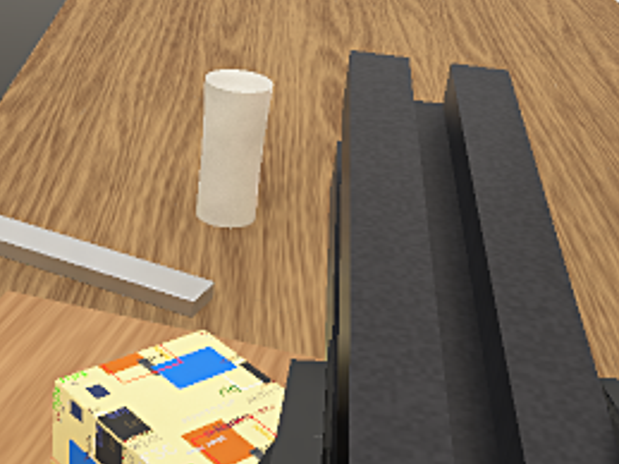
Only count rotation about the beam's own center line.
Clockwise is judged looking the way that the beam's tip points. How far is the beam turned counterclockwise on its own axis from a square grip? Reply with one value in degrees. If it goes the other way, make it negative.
-4
